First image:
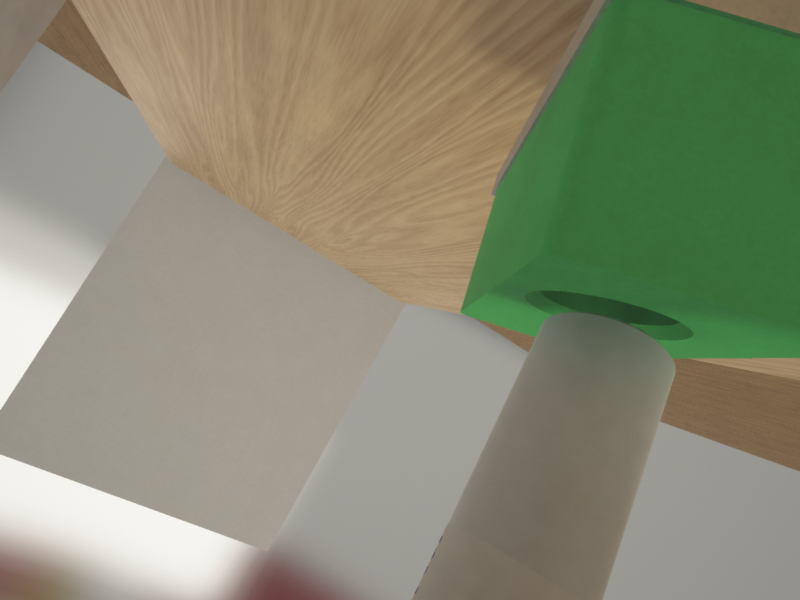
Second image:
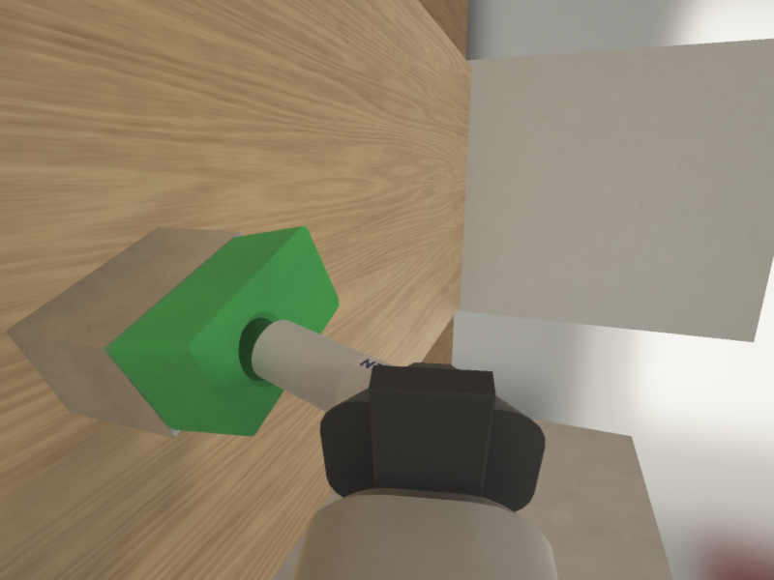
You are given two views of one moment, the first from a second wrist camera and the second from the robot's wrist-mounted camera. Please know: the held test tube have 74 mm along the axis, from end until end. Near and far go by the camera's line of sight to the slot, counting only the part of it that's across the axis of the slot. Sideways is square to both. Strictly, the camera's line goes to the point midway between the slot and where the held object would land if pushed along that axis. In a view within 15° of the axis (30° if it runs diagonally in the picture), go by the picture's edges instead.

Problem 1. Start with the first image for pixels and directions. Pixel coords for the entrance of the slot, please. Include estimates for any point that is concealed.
(602, 316)
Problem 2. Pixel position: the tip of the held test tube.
(605, 346)
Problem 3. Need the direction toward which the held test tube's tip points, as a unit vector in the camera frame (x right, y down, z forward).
[0.49, -0.78, 0.38]
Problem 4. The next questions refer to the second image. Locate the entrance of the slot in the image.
(265, 349)
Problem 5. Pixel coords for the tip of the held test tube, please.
(274, 348)
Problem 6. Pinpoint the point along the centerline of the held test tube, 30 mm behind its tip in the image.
(341, 380)
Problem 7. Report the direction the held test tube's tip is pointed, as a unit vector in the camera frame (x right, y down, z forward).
[-0.82, -0.27, 0.50]
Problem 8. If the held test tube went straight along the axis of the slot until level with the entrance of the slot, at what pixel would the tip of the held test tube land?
(262, 348)
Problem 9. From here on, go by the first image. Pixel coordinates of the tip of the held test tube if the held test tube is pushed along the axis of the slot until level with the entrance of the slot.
(612, 318)
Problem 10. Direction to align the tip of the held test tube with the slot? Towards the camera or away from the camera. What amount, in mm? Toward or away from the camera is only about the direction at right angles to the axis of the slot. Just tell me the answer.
0 mm
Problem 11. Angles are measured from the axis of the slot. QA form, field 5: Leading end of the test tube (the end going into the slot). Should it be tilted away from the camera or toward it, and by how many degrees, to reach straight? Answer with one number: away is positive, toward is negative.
-20°
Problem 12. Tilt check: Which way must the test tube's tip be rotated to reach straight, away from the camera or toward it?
The tip must be rotated 20° toward the camera.
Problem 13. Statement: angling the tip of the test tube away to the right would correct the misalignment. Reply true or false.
false
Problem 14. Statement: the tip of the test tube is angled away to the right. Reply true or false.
true
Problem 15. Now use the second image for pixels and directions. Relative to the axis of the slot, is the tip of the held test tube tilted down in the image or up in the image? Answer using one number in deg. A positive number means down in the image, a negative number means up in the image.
-20
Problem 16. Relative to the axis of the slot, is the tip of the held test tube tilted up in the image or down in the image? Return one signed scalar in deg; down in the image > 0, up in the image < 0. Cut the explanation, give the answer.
-20
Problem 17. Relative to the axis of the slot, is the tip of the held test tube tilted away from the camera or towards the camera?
away
